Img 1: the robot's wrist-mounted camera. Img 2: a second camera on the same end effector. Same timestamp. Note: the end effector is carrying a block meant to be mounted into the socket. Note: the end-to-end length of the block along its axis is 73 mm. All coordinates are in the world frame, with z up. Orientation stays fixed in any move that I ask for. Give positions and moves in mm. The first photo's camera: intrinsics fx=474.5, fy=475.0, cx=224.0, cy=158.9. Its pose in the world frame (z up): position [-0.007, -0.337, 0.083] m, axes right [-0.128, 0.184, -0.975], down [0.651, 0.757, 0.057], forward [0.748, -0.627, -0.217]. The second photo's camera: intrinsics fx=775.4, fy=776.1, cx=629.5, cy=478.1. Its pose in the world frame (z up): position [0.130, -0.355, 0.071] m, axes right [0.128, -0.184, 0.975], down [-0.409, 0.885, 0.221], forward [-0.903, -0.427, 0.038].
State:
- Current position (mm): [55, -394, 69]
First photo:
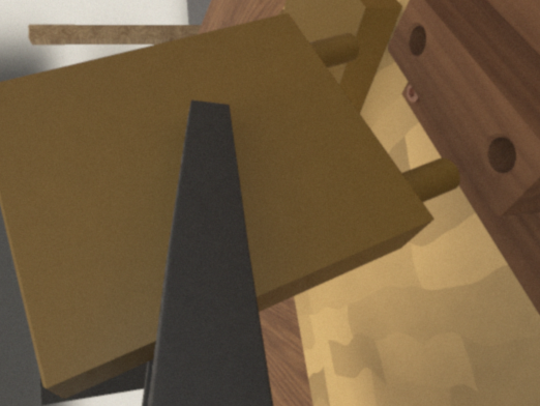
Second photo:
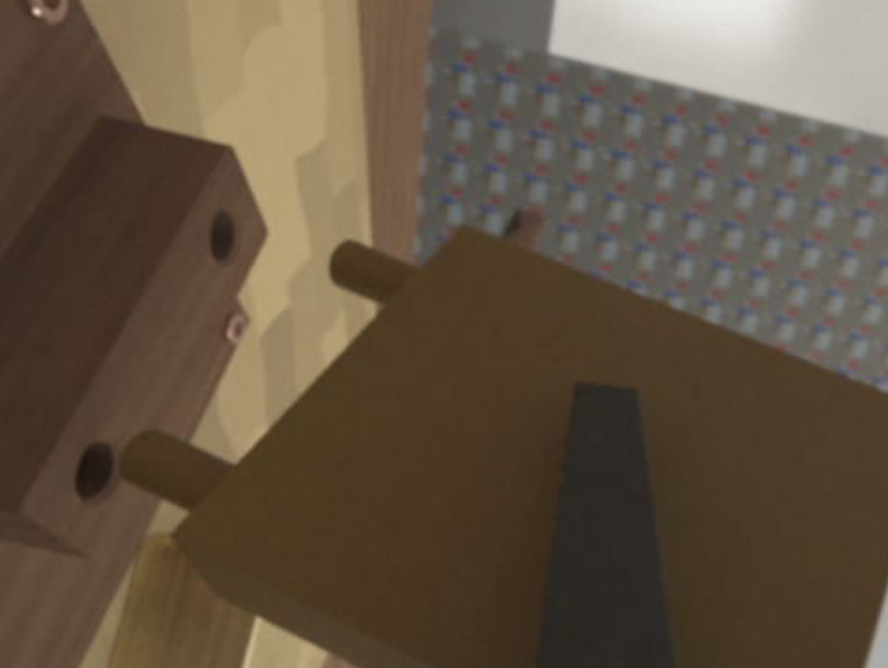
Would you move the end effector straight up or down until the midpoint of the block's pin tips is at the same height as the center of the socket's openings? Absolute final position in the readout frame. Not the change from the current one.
[55, -394, 58]
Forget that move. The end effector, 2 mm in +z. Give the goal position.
[55, -394, 71]
